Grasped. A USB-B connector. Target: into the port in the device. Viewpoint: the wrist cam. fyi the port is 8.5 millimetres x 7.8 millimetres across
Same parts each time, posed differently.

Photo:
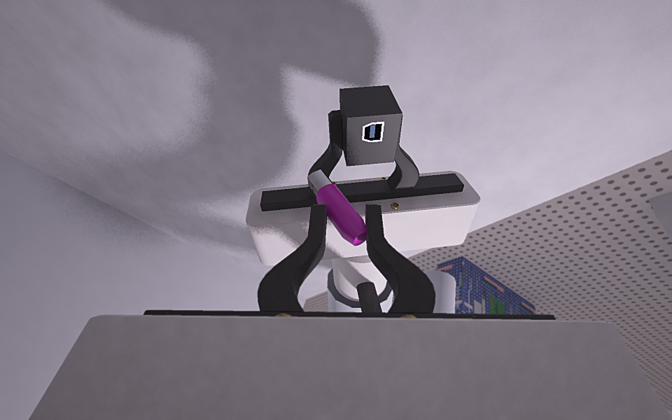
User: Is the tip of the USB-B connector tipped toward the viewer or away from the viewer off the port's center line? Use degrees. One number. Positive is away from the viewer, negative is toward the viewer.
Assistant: -6
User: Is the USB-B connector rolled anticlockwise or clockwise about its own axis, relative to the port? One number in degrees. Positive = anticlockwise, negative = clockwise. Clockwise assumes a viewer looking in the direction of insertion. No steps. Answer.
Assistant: 0
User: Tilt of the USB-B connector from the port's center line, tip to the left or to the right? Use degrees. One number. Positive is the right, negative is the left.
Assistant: -23
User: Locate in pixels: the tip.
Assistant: (314, 177)

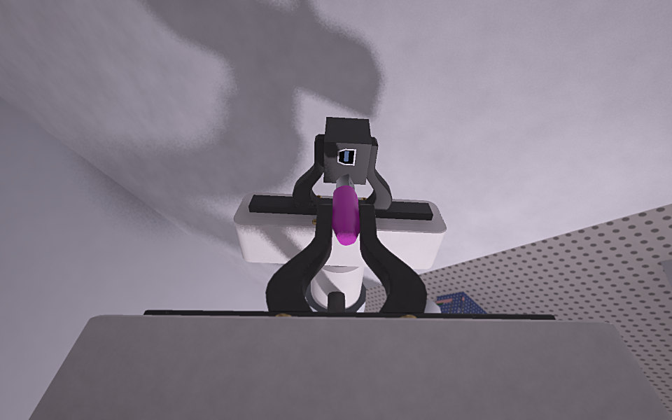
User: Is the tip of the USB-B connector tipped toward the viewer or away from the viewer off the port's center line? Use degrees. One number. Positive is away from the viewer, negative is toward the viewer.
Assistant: 8
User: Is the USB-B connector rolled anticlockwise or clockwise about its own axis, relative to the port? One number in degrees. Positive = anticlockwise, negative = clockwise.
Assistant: 27
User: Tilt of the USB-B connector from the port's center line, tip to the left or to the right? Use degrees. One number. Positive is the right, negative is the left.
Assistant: -1
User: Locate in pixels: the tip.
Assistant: (345, 182)

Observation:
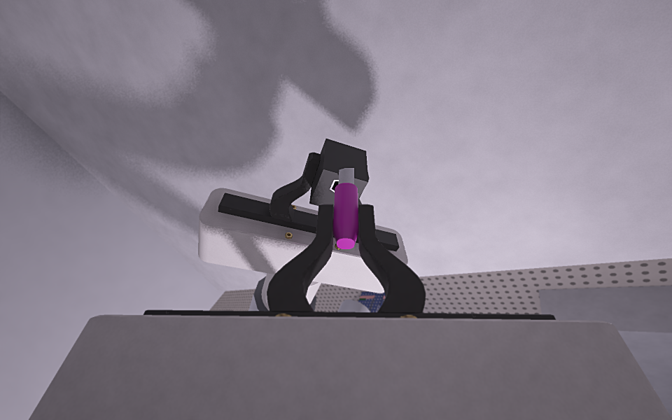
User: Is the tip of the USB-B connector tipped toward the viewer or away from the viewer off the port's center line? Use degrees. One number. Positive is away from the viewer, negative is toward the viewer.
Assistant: -1
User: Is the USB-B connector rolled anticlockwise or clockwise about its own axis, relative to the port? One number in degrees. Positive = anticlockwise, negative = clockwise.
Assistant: 21
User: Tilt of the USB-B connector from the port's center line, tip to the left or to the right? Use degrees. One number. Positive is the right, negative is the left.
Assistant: 0
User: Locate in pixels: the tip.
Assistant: (346, 173)

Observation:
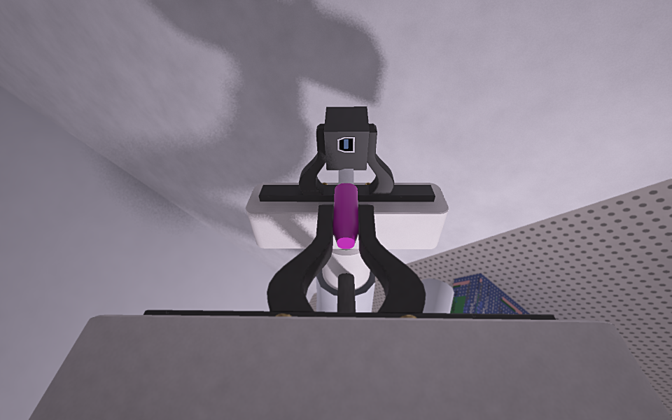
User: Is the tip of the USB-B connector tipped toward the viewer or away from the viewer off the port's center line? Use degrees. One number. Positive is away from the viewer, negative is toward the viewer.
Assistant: 0
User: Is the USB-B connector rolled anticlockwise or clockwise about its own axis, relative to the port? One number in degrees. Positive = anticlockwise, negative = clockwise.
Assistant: 0
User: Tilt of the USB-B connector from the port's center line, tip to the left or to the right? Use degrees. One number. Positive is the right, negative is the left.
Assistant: 0
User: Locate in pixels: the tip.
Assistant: (346, 174)

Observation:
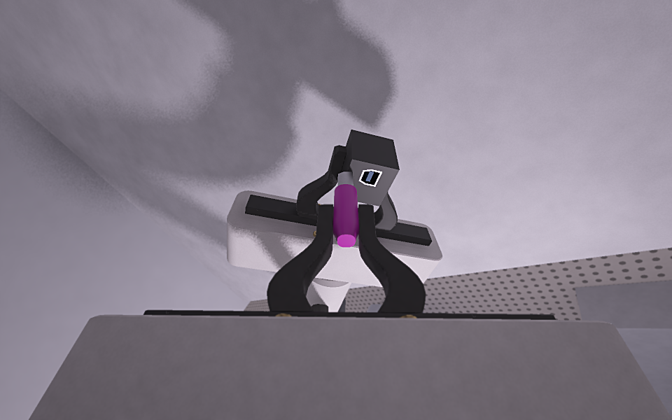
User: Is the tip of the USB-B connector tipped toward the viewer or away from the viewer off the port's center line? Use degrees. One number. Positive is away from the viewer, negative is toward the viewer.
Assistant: 3
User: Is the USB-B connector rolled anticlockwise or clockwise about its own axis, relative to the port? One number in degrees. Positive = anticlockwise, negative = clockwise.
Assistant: 16
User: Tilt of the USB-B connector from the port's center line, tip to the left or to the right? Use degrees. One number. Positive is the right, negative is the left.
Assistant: -1
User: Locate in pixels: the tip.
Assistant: (345, 178)

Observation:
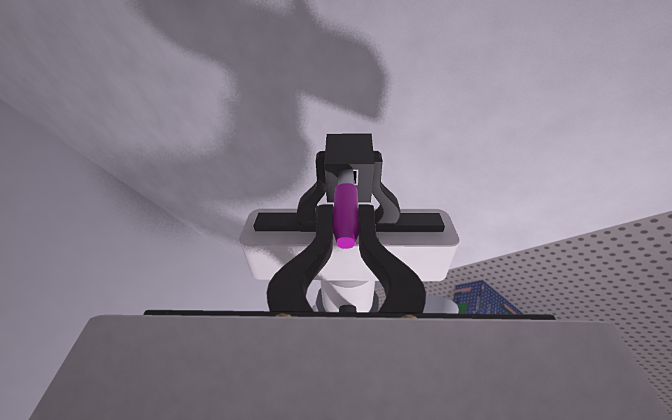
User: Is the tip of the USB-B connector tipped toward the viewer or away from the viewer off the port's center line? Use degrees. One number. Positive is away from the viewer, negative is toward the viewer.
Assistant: 0
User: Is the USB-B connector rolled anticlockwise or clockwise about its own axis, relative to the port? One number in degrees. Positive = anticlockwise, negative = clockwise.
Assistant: 6
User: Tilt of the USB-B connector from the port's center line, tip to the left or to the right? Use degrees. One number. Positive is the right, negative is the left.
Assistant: 0
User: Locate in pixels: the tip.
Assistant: (346, 175)

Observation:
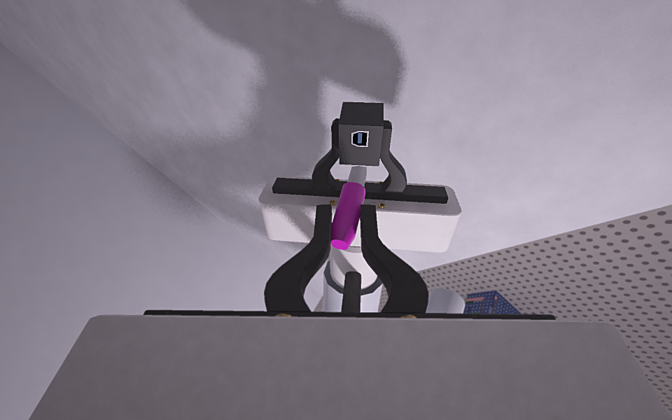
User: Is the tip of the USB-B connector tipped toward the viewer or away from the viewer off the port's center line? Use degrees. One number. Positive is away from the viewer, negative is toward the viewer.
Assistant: -8
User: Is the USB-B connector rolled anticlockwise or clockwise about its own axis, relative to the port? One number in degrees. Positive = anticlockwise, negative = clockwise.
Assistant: 0
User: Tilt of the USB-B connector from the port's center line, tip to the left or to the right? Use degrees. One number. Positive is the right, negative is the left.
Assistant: 7
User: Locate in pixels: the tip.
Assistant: (359, 171)

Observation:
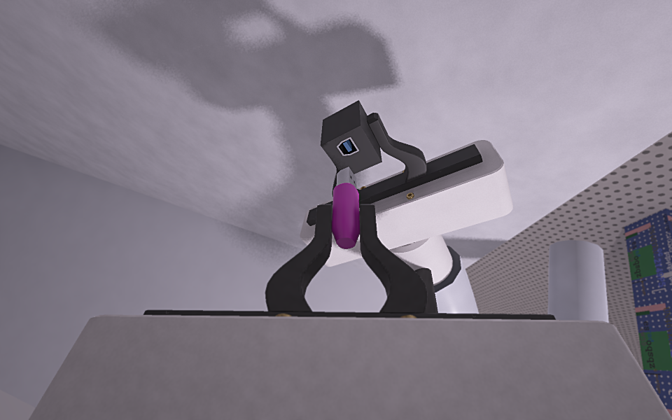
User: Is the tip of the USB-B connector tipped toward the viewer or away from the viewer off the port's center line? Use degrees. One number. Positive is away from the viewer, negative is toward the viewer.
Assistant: 0
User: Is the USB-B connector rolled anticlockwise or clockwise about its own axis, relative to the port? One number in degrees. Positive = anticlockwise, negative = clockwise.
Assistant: -1
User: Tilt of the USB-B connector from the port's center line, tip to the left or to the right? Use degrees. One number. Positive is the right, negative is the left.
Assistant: 0
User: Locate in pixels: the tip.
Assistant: (346, 174)
